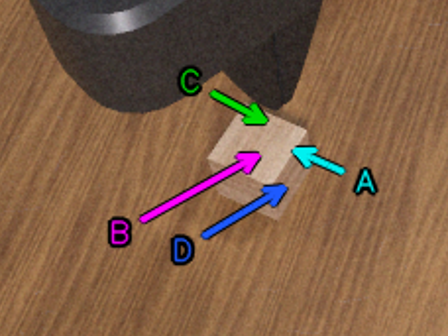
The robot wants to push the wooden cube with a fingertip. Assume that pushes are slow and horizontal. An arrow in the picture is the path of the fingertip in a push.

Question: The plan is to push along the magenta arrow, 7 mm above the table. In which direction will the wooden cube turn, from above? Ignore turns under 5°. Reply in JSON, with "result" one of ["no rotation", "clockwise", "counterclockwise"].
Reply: {"result": "clockwise"}

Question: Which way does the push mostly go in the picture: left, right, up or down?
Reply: right

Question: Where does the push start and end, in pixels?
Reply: From (142, 219) to (256, 156)
